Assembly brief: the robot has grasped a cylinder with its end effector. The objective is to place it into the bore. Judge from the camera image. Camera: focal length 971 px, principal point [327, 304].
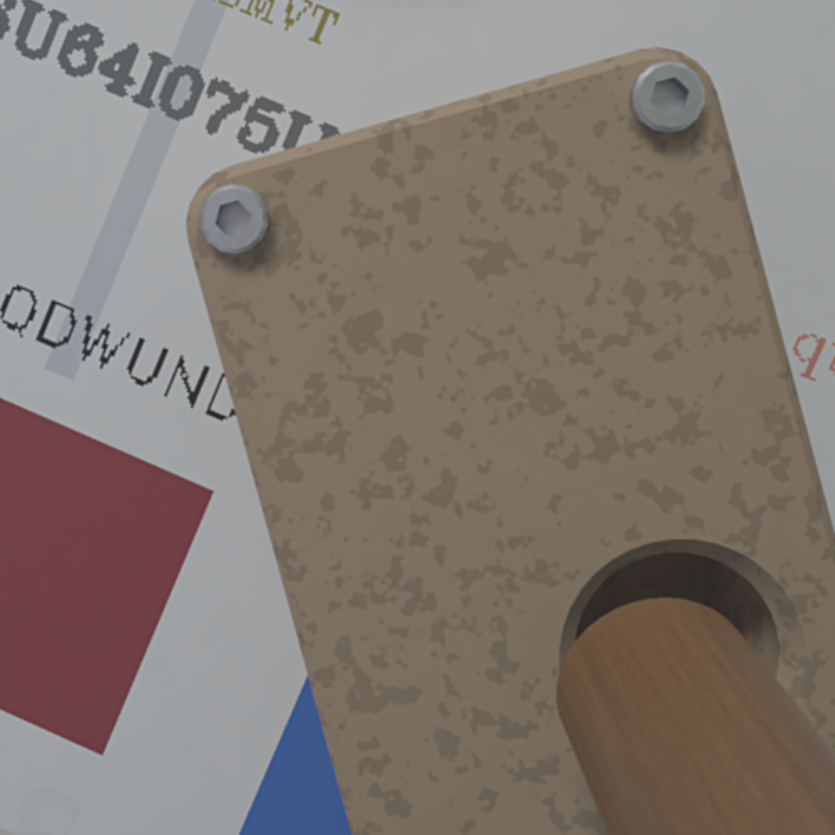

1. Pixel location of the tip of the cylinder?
[654, 686]
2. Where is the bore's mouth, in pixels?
[682, 659]
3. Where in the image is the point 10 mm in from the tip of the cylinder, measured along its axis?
[701, 766]
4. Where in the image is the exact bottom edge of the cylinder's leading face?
[645, 771]
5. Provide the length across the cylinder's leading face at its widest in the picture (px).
200
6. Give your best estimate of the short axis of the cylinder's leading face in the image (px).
168
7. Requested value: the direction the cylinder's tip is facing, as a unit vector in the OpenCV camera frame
[-0.04, -0.24, 0.97]
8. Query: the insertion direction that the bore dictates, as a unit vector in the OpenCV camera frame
[0.06, -0.03, 1.00]
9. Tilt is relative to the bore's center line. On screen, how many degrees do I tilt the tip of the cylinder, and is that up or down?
12°, down
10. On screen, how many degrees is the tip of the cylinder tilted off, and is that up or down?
12°, up
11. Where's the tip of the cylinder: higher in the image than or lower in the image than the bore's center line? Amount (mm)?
0.8 mm higher
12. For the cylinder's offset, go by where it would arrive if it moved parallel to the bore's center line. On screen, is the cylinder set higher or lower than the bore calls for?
higher
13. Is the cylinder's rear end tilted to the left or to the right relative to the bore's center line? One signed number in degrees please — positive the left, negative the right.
-6
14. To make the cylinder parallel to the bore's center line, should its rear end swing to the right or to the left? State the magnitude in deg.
6° left
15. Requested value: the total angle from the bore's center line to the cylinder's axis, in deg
14
